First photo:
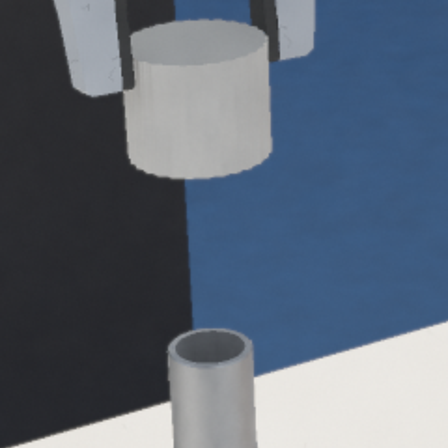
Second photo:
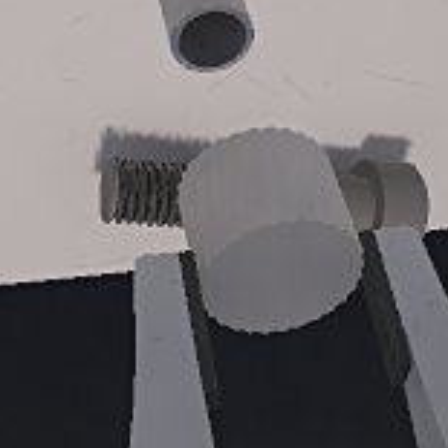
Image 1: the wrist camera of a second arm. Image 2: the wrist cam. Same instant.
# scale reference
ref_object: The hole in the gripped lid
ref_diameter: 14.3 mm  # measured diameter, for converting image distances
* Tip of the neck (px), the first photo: [210, 346]
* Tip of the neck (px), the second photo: [212, 40]
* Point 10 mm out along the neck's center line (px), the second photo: [225, 82]
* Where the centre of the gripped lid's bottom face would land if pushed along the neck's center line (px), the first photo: [210, 346]
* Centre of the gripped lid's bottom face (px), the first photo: [200, 151]
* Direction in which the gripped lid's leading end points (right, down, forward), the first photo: [0.06, 0.89, 0.46]
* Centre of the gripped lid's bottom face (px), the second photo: [254, 186]
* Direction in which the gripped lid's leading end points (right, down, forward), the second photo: [-0.16, -0.55, 0.82]
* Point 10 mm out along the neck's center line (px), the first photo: [206, 286]
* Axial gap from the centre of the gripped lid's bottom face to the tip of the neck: 31 mm
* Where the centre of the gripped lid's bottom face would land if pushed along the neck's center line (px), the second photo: [211, 41]
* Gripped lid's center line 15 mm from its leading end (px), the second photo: [281, 273]
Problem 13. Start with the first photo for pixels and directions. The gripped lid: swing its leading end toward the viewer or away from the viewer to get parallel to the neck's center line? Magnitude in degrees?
0°
